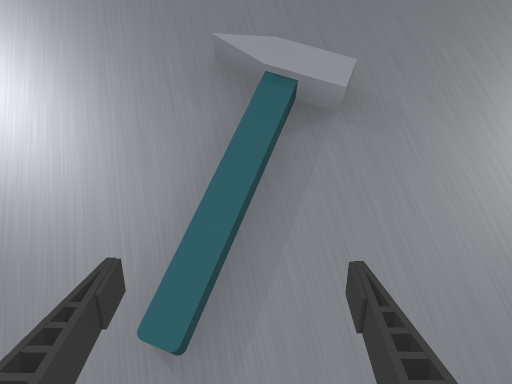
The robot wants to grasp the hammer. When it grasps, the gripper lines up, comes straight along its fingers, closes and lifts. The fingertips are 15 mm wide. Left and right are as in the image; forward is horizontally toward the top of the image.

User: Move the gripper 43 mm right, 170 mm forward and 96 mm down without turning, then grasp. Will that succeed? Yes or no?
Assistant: No

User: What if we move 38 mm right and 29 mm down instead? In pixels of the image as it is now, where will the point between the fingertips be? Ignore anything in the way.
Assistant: [323, 292]

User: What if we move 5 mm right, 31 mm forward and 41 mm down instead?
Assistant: [250, 236]

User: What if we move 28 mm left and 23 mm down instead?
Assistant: [174, 289]

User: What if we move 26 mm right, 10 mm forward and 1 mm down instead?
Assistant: [301, 251]

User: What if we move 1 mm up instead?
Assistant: [234, 275]

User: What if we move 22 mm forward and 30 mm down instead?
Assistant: [239, 245]

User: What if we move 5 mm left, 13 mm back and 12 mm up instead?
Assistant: [219, 305]

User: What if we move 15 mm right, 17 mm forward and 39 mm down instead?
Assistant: [269, 262]
